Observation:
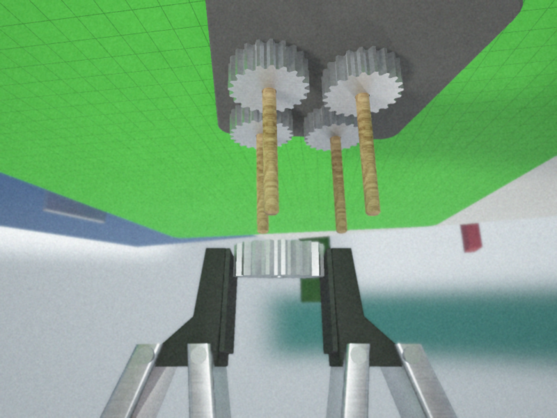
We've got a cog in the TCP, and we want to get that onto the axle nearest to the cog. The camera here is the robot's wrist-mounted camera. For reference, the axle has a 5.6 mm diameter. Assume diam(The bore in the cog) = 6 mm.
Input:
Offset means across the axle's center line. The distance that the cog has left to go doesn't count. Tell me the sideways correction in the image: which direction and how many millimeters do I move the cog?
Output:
Left, 2.5 mm
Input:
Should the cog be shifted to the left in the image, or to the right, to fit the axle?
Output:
It should be shifted to the left.
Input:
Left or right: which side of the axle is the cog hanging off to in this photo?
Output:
right
